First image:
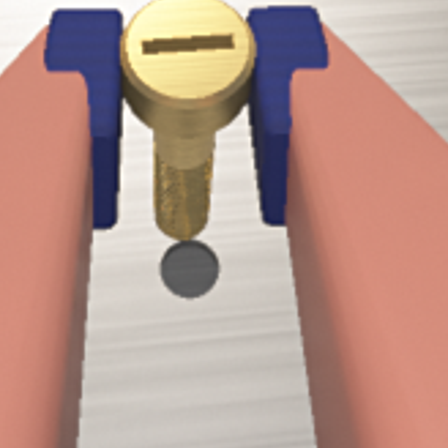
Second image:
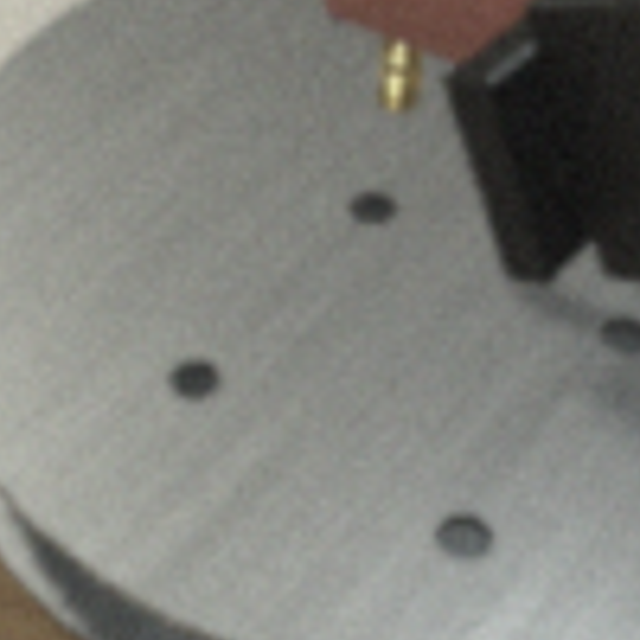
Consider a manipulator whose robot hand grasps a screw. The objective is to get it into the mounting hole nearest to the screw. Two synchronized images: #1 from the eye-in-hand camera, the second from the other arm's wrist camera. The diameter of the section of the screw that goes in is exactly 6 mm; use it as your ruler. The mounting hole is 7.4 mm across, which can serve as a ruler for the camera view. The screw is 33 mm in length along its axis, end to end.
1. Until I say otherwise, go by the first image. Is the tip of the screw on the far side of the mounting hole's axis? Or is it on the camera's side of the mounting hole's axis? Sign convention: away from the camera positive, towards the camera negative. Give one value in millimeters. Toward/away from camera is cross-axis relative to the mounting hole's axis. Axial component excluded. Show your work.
The first image: leading end at (181, 214), mounting hole at (189, 268)
The second image: leading end at (398, 101), mounting hole at (372, 208)
Let g be the gap along the axis, d the offset away from the first image's camera, and s the offset to the right in the first image
s ≈ -1.2 mm
In the first image it looks 5.2 mm out along the axis: 0.38 g + 0.93 d + 0.01 s = 5.2
In the second image it looks 15.7 mm out along the axis: 0.73 g + 0.43 d + 0.53 s = 15.7
Solving: g = 25.1 mm, d = -4.7 mm
Final answer: -4.7
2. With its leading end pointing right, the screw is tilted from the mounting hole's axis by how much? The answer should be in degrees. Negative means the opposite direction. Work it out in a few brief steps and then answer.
Leading end at (181, 214)
30 mm back along its center line: (187, 60)
If it were straight, that would be at (187, 60)
The difference has a component of 0.0 px left
At about 11.7 px/mm, that's 0.0 / 11.7 = 0.0 mm
Its rear end leans asin(0.0 / 30) = 0° that way
Final answer: 0
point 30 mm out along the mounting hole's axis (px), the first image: (195, 152)
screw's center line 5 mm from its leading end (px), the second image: (400, 74)
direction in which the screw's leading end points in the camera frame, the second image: [0.00, 0.74, 0.67]
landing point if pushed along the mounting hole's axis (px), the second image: (389, 225)
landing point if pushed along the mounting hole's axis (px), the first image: (178, 304)
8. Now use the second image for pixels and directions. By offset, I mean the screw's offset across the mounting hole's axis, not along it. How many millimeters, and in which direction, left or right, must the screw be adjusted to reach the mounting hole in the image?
2.7 mm, left
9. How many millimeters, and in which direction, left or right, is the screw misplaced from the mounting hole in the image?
2.7 mm, right
